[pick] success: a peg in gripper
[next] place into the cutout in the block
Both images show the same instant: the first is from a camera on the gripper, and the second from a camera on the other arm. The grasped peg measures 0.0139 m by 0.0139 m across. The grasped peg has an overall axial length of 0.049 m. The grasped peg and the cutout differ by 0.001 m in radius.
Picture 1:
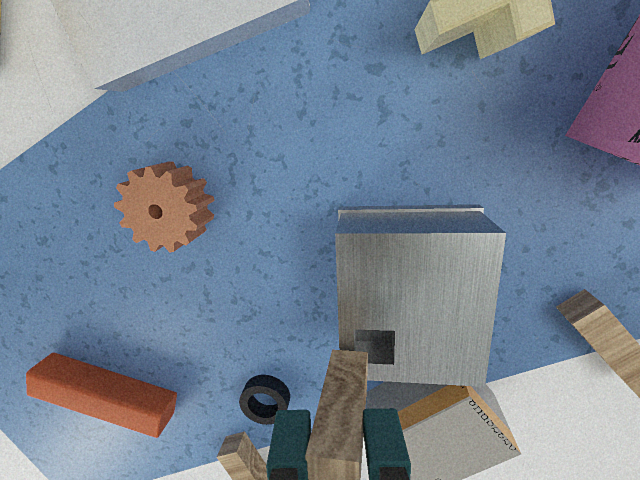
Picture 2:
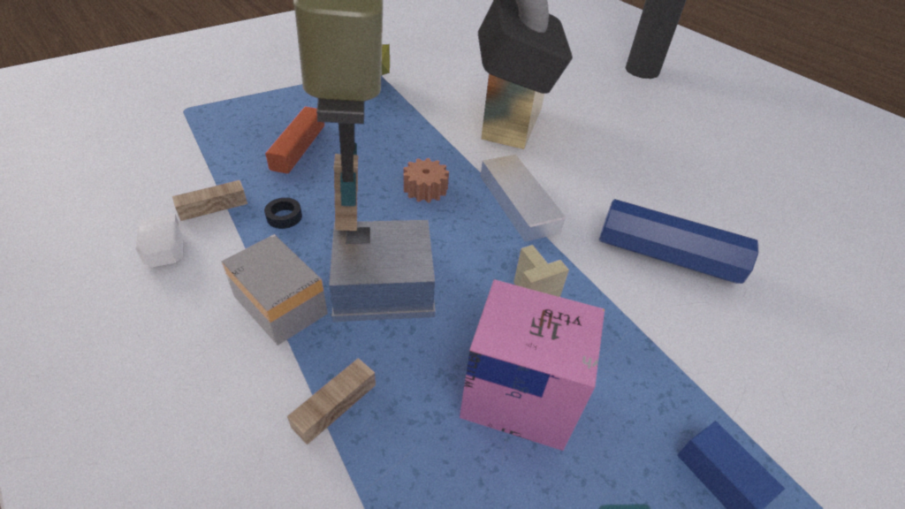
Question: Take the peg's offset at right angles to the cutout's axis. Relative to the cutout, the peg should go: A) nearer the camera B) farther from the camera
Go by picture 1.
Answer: A

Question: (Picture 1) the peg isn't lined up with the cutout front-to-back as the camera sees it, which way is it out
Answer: back, away from the camera

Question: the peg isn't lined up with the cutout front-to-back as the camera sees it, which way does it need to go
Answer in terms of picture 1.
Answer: forward, toward the camera

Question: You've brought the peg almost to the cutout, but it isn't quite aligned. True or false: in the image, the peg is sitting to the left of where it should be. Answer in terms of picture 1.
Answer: True

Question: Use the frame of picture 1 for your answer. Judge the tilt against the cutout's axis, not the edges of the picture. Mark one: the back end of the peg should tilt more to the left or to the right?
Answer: right

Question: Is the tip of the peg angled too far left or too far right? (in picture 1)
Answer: Too far right

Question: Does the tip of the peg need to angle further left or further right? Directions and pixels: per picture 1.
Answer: Further left

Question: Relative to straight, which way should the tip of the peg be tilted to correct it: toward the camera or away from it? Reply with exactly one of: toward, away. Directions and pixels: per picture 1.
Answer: toward

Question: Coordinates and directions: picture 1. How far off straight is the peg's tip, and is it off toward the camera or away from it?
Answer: 4°, away from the camera
